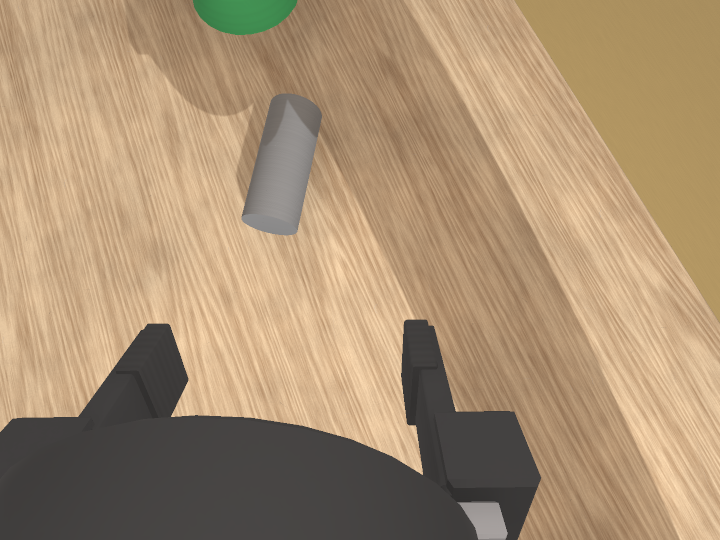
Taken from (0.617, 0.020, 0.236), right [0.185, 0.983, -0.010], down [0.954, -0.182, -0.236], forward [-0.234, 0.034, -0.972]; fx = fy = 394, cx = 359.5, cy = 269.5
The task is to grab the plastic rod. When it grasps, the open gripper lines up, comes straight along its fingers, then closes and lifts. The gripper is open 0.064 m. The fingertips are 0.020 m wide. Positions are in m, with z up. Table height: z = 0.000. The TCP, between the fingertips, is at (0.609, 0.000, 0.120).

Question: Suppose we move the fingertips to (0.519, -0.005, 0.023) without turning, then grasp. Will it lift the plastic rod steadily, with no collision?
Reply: Yes.
